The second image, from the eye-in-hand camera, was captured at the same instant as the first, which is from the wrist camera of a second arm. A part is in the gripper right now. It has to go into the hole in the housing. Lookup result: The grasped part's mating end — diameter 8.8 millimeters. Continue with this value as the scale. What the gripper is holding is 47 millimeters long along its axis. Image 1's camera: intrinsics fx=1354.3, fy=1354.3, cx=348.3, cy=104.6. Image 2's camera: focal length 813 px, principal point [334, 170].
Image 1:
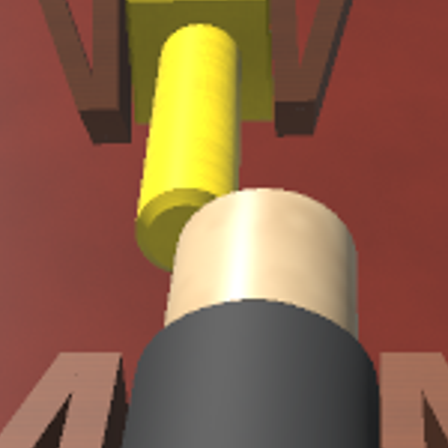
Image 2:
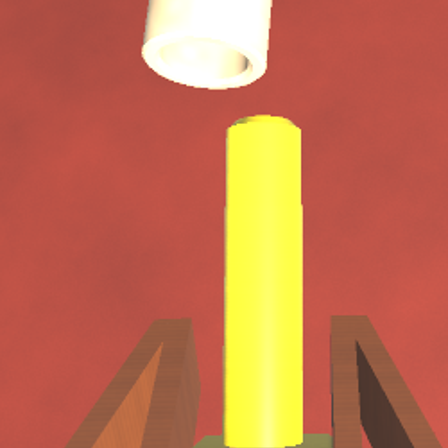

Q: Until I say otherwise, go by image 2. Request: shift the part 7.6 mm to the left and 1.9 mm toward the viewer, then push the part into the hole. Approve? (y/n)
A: No. Tilt the part's rear end 5° to the left and 7° toward the viewer, pivoting on its tip. Then make that move, and push it straight in.
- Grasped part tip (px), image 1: [186, 238]
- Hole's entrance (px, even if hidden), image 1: [267, 256]
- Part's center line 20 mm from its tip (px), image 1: [195, 130]
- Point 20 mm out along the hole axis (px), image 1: [277, 116]
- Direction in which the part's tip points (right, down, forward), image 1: [0.06, 0.45, -0.89]
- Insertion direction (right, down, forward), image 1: [0.00, 0.56, -0.83]
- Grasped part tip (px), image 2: [263, 123]
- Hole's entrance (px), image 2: [204, 64]
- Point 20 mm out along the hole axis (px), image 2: [185, 228]
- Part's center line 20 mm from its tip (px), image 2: [263, 292]
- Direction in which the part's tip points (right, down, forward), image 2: [-0.01, -0.98, 0.19]
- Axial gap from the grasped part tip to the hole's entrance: 5.9 mm
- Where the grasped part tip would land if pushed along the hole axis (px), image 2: [267, 78]
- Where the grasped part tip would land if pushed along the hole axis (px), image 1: [179, 284]
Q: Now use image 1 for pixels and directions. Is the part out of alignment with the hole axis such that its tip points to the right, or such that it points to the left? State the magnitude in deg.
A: 3° right
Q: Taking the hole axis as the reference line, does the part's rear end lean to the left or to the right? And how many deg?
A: 3° left
